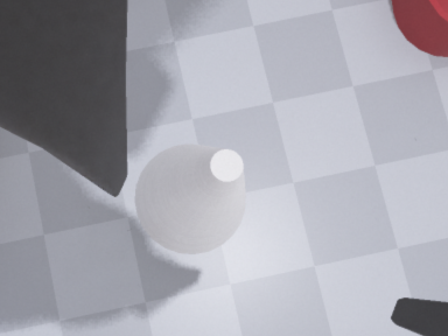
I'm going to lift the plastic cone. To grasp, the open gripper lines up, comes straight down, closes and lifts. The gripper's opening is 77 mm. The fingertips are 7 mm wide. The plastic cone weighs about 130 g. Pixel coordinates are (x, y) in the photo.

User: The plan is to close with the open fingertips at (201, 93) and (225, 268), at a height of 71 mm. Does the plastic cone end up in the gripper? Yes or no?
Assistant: Yes
